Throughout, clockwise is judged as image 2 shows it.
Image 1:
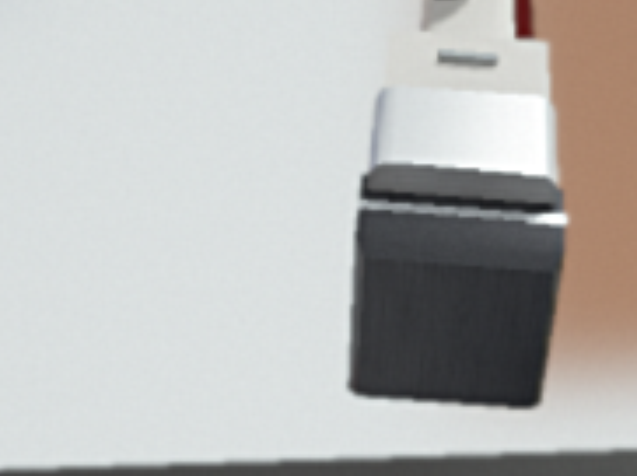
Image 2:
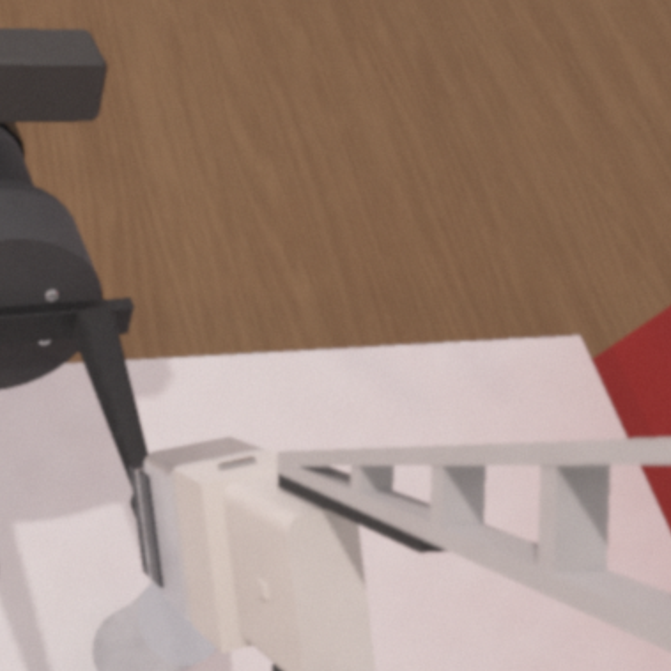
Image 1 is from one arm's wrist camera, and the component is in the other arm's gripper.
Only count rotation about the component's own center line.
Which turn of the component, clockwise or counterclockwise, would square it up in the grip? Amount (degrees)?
Clockwise, 10 degrees
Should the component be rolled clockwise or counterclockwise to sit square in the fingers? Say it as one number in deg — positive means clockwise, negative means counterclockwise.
10
